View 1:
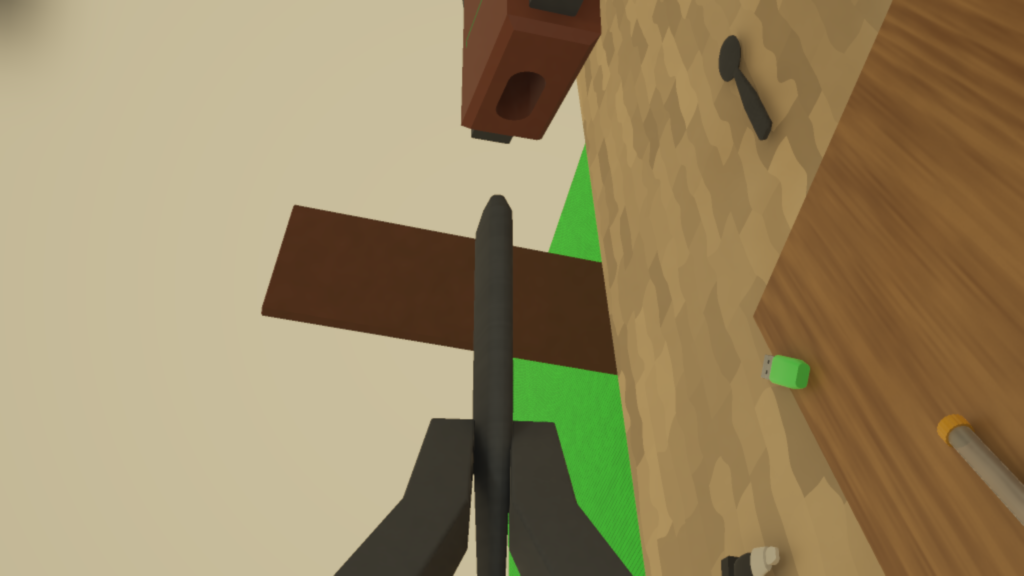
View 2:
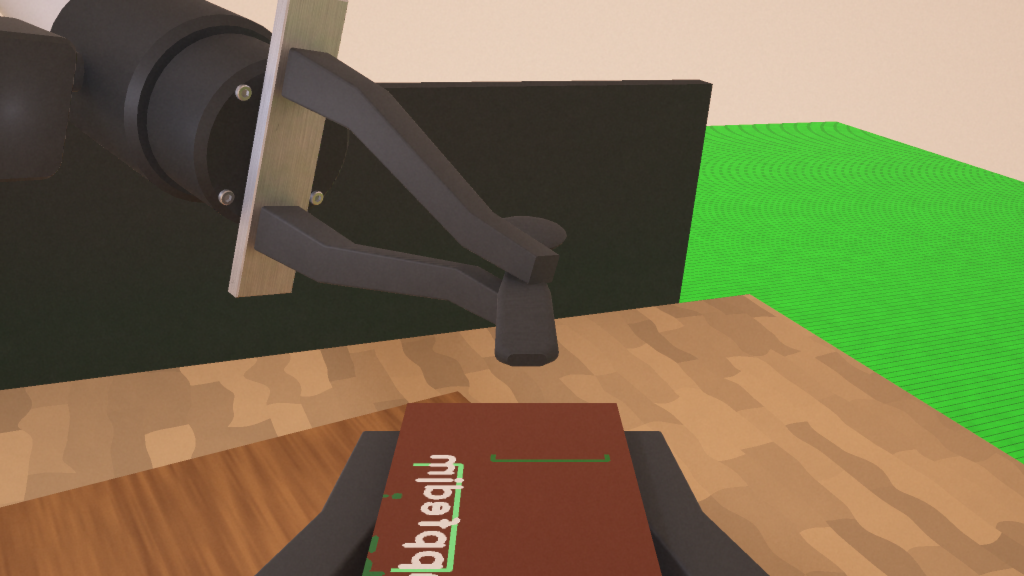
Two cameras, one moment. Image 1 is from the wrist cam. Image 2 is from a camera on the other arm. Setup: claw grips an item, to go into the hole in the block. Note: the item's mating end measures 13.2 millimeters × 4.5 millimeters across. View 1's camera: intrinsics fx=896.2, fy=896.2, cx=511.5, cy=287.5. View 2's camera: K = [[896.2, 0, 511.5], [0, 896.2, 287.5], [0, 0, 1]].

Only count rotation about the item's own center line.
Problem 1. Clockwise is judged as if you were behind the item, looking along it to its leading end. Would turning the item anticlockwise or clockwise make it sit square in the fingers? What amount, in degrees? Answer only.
Anticlockwise, 16 degrees
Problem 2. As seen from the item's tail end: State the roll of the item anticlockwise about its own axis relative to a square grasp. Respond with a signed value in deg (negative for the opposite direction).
-16
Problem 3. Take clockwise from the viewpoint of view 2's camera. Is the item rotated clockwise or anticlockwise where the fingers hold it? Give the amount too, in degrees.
Anticlockwise, 16 degrees
